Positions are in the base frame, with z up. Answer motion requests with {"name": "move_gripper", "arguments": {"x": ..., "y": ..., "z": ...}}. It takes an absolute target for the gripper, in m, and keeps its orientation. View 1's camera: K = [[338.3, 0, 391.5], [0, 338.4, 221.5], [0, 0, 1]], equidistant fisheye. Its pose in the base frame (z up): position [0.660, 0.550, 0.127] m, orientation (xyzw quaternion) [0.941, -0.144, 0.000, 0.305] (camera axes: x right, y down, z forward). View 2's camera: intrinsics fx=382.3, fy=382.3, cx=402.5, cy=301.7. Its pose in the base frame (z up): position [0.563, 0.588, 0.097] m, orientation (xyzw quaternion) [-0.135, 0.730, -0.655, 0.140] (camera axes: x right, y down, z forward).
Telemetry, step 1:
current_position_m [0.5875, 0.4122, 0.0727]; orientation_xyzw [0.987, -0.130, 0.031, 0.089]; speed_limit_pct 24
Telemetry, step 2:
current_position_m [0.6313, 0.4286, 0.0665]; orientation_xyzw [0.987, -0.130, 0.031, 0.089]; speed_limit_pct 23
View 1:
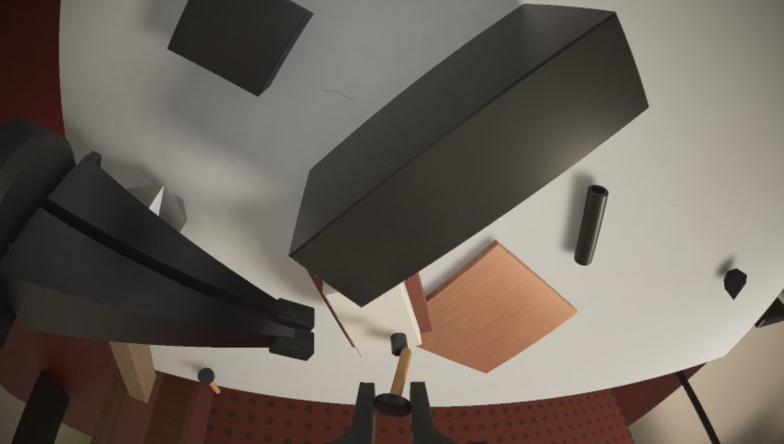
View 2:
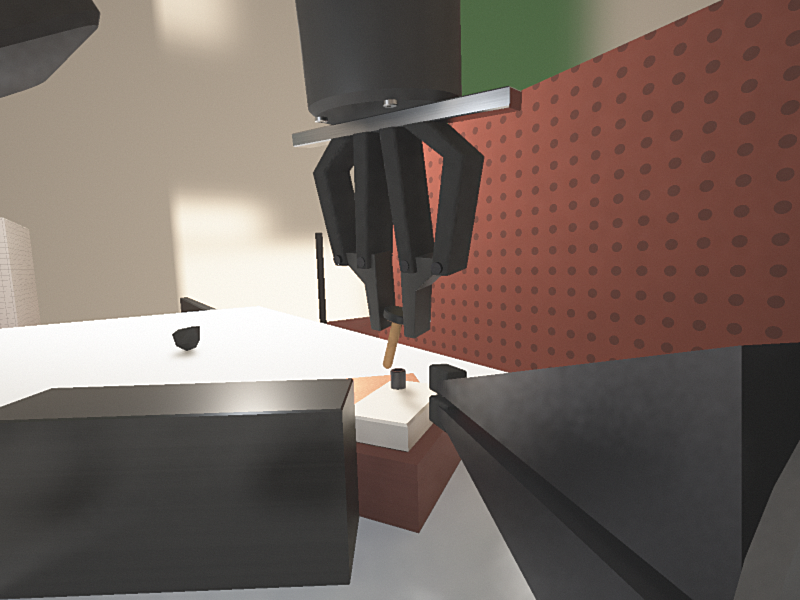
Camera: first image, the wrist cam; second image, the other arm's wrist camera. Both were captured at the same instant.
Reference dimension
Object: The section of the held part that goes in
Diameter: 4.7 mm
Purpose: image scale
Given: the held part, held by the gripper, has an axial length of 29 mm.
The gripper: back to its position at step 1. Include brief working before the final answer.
Now at [0.6313, 0.4286, 0.0665]
Move by [-0.0438, -0.0164, 0.0062]
x: 0.6313 - 0.0438 = 0.5875
y: 0.4286 - 0.0164 = 0.4122
z: 0.0665 + 0.0062 = 0.0727
=> {"name": "move_gripper", "arguments": {"x": 0.5875, "y": 0.4122, "z": 0.0727}}
